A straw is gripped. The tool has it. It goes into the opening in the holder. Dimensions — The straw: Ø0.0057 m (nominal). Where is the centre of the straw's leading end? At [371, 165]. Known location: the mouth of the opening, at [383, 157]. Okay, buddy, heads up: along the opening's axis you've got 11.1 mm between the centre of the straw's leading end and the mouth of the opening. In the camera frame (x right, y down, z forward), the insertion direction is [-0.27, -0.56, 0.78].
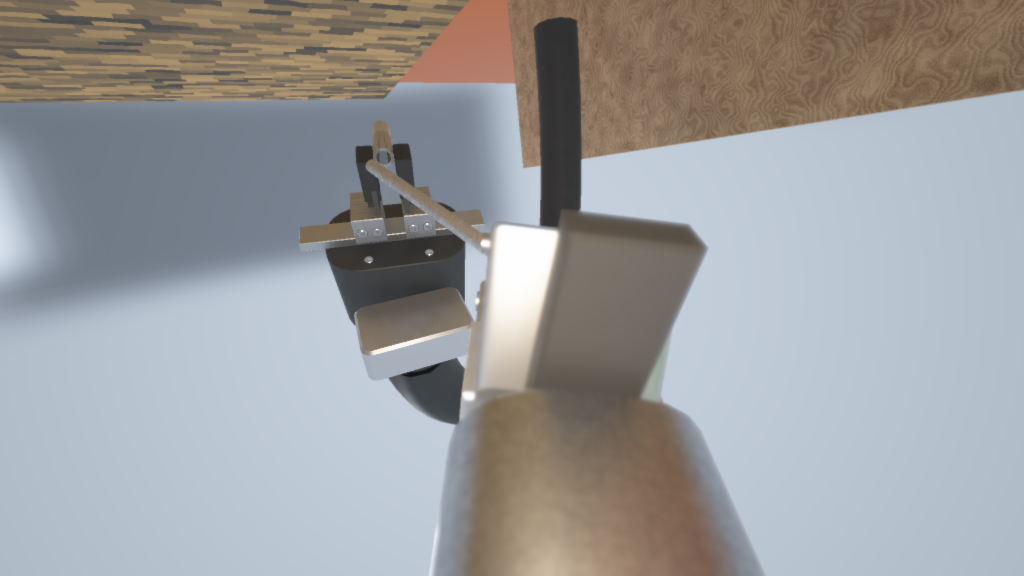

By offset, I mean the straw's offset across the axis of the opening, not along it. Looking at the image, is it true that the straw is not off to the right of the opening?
Yes
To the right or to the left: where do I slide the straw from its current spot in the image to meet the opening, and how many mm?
To the right, 6 mm
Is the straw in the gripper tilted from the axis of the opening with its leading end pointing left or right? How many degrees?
Left, 24 degrees
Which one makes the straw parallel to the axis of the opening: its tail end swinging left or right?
Left
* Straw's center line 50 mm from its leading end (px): [427, 205]
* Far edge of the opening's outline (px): [384, 164]
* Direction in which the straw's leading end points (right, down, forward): [-0.64, -0.48, 0.60]
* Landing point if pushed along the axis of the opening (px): [371, 158]
